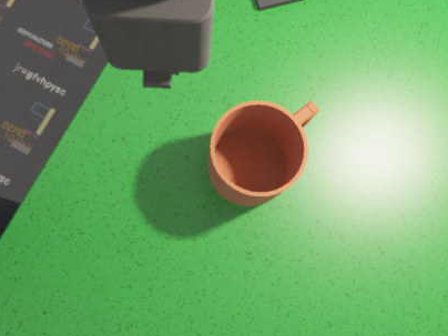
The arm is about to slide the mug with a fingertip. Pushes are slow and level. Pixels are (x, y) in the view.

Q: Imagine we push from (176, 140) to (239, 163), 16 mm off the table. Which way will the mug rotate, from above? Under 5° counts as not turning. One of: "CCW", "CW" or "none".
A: CCW
